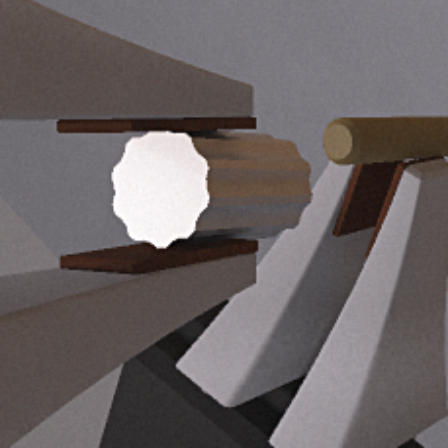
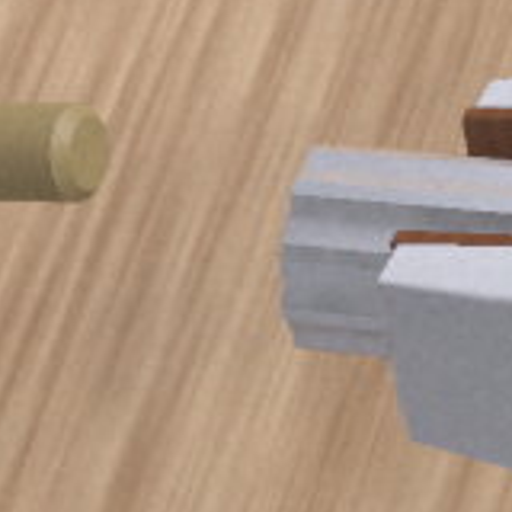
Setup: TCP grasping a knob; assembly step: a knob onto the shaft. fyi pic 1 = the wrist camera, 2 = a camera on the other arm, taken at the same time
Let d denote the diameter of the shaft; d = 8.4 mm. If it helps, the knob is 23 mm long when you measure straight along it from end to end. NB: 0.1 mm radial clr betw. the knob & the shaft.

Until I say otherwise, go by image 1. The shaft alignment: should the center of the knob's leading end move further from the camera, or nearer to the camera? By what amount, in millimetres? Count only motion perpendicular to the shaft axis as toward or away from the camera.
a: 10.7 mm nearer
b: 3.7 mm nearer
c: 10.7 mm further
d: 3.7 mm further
d
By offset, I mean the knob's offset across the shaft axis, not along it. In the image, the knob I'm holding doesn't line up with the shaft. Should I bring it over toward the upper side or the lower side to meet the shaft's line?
upper
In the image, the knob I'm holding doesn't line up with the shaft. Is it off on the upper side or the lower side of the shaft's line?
lower
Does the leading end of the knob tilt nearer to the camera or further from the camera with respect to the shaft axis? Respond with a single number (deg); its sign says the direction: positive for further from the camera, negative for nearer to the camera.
7
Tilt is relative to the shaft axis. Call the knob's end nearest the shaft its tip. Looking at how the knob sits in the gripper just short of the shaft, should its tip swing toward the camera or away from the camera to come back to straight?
Its tip should swing 7° toward the camera.
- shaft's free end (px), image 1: (337, 141)
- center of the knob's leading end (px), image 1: (268, 186)
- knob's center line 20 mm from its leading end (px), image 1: (176, 186)
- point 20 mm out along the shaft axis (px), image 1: (255, 145)
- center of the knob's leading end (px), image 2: (313, 244)
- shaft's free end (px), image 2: (90, 152)
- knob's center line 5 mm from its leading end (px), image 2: (377, 250)
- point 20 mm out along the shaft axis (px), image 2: (311, 156)
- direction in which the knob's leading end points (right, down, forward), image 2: [-0.97, -0.06, 0.22]
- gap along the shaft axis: 21.7 mm
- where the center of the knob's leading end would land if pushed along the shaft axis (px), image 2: (67, 235)
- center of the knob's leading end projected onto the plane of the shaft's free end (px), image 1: (357, 176)
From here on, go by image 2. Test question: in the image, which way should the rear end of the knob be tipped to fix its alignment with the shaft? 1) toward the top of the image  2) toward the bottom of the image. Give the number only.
1
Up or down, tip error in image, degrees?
Up 3°
